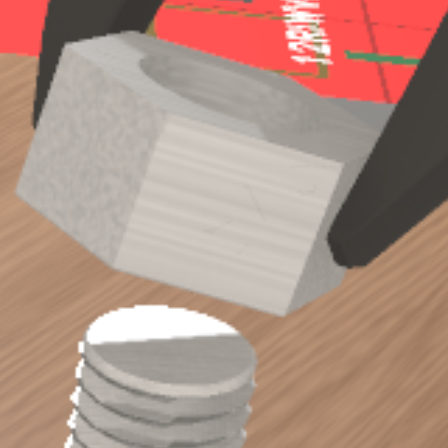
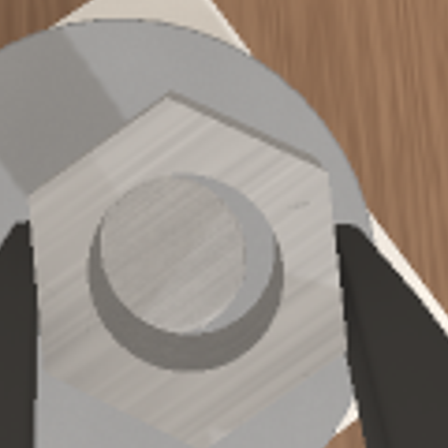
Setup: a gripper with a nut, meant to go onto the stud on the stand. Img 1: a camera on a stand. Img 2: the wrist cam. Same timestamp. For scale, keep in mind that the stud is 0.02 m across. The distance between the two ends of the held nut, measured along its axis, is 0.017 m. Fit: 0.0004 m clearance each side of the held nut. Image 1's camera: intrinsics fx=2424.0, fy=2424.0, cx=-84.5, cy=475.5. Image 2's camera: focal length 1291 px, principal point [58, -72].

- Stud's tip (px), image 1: [170, 344]
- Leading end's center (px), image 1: [178, 242]
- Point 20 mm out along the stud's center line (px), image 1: [197, 177]
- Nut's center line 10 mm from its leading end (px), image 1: [209, 155]
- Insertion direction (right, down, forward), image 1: [-0.09, 0.85, 0.52]
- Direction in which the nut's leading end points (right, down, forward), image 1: [-0.29, 0.87, 0.39]
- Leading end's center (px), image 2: [186, 245]
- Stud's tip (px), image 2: [171, 253]
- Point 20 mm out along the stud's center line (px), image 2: [185, 244]
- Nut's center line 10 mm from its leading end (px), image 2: [185, 260]
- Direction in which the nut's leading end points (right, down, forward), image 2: [0.11, 0.08, 0.99]
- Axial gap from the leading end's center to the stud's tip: 12 mm
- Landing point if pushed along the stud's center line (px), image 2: [178, 250]
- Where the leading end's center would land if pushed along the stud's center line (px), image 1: [162, 343]

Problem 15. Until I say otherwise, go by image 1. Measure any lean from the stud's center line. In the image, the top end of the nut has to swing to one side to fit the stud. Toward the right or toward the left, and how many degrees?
Toward the left, 11°

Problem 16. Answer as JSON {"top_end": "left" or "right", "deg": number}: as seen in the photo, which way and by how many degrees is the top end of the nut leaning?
{"top_end": "right", "deg": 11}

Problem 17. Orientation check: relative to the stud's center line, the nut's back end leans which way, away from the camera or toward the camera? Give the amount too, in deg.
Away, 9°

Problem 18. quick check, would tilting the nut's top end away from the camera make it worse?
yes
